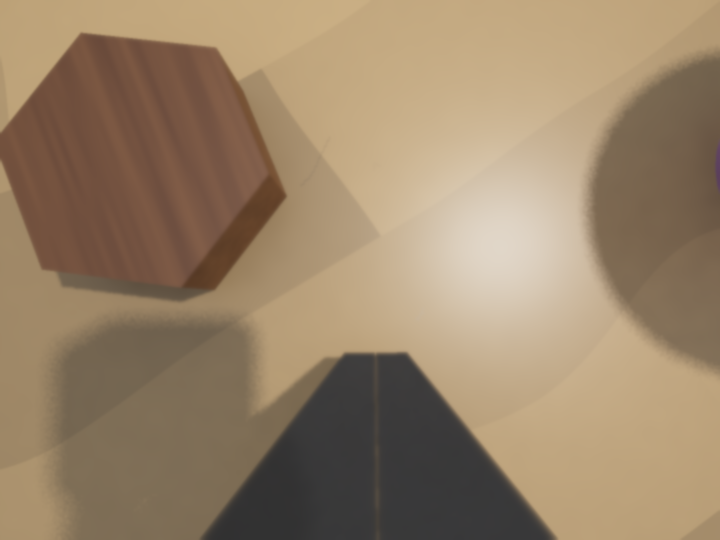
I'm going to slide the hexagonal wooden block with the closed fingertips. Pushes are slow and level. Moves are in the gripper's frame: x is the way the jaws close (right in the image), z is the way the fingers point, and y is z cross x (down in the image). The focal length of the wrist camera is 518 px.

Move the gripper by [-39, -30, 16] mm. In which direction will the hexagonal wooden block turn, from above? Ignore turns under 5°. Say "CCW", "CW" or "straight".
straight

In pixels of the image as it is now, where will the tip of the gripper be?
[189, 202]

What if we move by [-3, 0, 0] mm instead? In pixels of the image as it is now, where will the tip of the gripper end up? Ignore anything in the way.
[361, 364]

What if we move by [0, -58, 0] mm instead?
[372, 66]

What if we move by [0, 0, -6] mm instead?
[376, 381]

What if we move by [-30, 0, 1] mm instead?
[234, 361]

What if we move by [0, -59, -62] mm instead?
[373, 111]
